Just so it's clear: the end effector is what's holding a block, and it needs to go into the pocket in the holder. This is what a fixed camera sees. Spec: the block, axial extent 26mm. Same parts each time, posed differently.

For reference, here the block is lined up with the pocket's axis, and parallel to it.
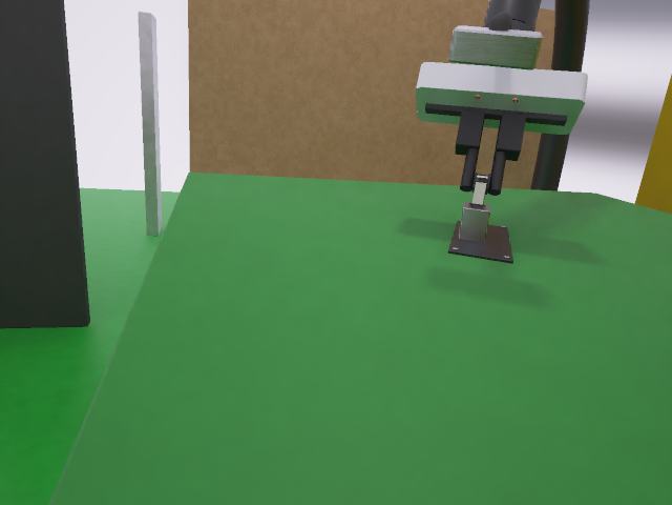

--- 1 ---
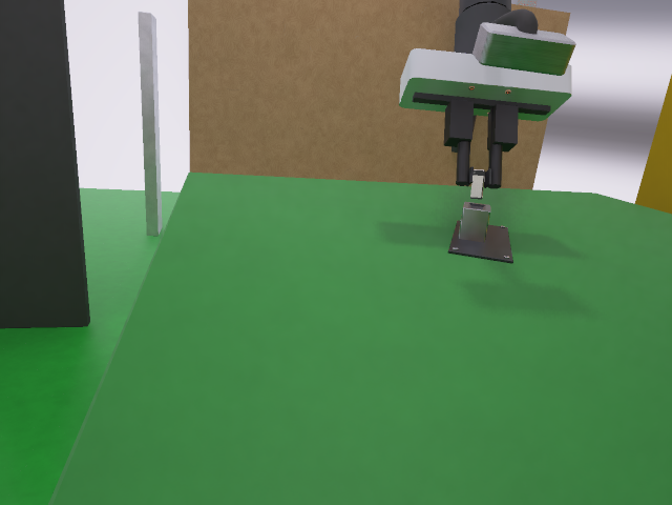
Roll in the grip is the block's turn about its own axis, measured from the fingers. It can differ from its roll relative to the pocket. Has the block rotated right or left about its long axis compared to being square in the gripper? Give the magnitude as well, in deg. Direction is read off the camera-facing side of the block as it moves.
21 degrees left
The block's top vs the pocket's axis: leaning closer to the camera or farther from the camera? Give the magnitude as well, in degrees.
9 degrees farther
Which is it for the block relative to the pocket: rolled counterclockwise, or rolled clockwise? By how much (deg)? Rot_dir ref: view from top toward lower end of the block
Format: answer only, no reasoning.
3 degrees clockwise
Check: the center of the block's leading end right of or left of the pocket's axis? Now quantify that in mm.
1.9 mm left
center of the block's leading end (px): [476, 198]
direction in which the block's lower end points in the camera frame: [-0.07, 0.99, 0.16]
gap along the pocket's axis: 6.9 mm

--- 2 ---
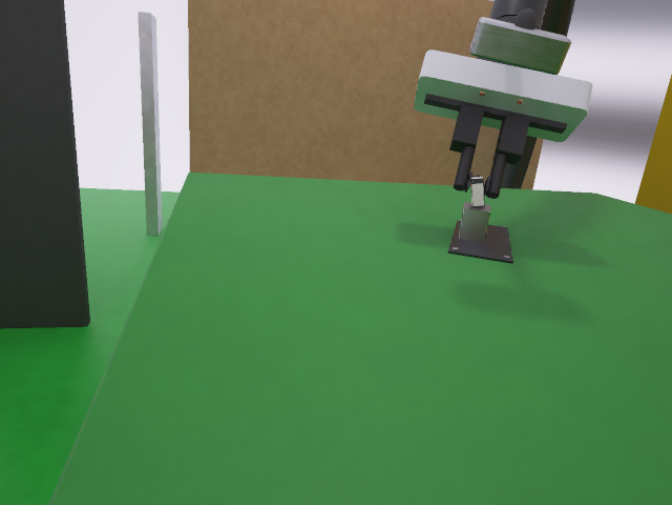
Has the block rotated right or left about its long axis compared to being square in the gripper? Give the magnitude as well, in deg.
1 degree left
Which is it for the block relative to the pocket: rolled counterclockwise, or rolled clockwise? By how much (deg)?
5 degrees counterclockwise
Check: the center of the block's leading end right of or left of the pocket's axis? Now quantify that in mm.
0.7 mm right
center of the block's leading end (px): [478, 205]
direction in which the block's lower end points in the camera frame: [0.12, 0.96, 0.25]
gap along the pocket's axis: 3.3 mm

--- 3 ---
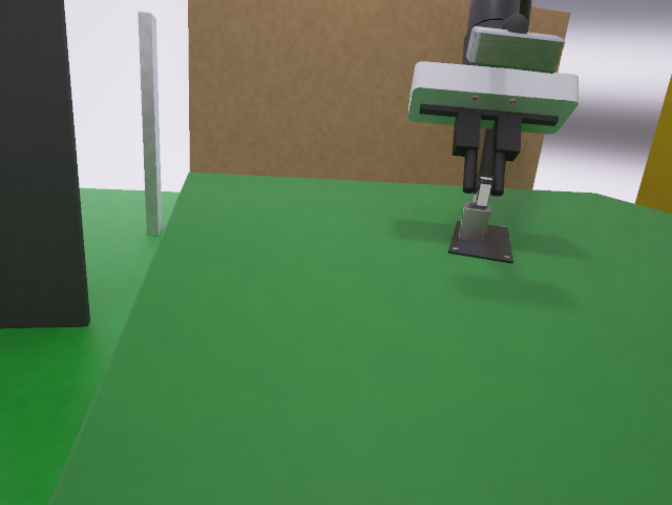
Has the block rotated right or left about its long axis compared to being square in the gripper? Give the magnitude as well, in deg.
0 degrees
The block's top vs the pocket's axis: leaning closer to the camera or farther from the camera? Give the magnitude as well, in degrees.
0 degrees
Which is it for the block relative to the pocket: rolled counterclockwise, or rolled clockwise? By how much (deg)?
11 degrees counterclockwise
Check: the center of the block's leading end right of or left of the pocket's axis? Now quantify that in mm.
2.1 mm right
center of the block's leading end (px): [479, 205]
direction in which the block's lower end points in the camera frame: [-0.11, 0.94, 0.32]
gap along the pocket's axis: 1.5 mm

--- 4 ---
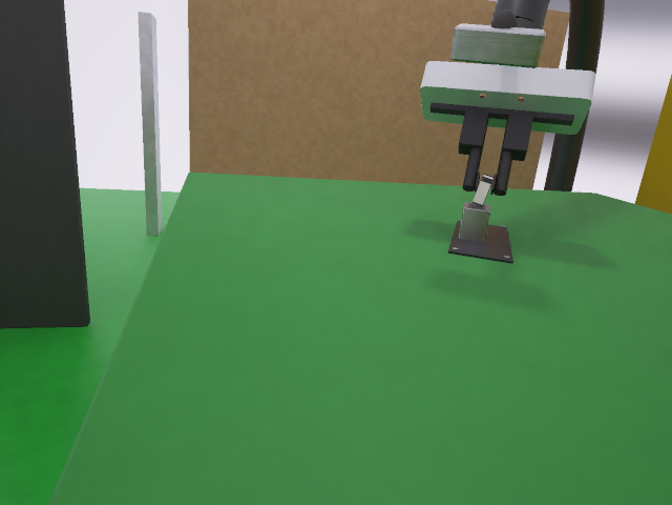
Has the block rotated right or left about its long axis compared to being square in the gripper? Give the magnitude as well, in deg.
0 degrees
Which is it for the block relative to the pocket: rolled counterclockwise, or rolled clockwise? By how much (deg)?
2 degrees clockwise
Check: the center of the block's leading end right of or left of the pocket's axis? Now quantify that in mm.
0.2 mm right
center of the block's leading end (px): [477, 203]
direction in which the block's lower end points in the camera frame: [-0.27, 0.90, 0.34]
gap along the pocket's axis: 3.7 mm

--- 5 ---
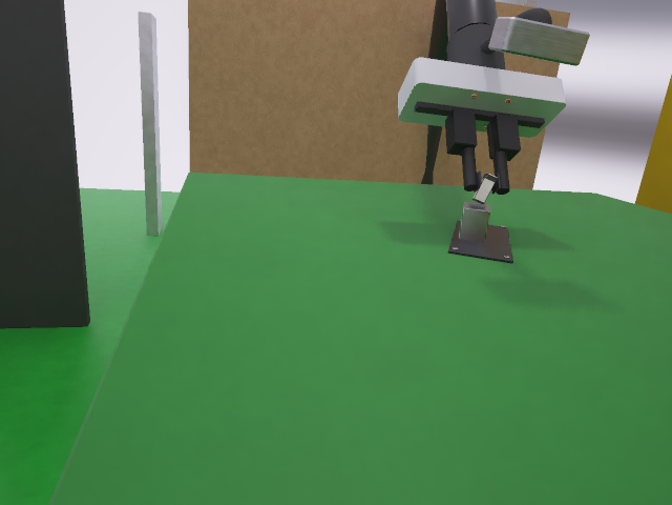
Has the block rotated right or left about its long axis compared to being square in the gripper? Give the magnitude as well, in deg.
20 degrees left
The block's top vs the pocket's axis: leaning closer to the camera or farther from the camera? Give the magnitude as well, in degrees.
11 degrees farther
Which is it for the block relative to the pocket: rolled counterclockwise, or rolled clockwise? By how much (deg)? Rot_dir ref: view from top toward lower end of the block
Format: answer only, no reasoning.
4 degrees counterclockwise
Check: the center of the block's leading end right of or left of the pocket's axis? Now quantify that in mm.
0.0 mm
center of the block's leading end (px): [477, 202]
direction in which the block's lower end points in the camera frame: [-0.40, 0.89, 0.20]
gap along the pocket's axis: 5.3 mm

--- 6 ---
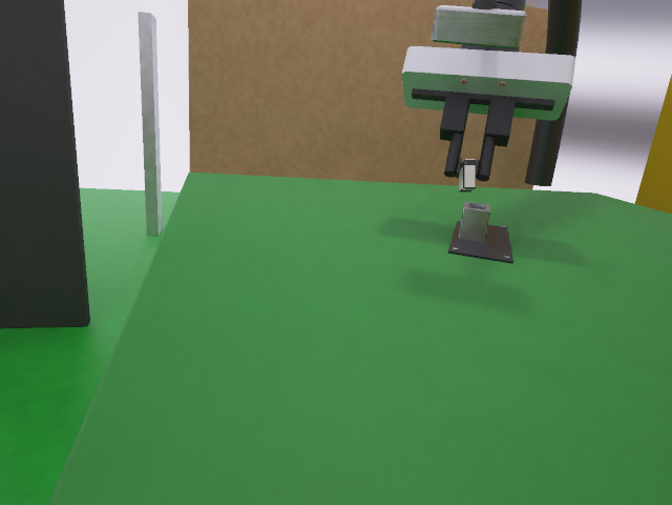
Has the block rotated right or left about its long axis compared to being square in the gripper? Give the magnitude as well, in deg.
13 degrees right
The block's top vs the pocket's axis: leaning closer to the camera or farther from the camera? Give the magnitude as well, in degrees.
18 degrees farther
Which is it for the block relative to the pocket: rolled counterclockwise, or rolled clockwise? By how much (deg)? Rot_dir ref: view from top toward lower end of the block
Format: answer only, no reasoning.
14 degrees counterclockwise
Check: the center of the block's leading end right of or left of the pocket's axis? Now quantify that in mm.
11.1 mm left
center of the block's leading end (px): [467, 190]
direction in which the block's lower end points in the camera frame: [-0.01, 1.00, -0.02]
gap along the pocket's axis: 15.1 mm

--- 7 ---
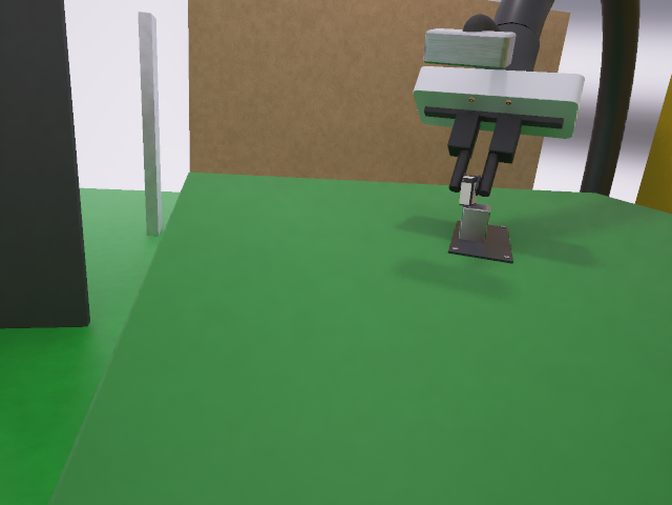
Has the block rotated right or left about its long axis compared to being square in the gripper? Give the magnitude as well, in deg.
7 degrees left
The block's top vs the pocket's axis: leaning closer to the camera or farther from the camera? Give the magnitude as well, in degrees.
1 degree farther
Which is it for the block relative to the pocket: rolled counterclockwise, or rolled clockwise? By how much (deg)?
17 degrees clockwise
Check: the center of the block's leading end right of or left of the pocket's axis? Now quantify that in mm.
8.9 mm left
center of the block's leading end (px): [467, 204]
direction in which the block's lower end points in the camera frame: [-0.05, 0.96, 0.29]
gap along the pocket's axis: 0.4 mm
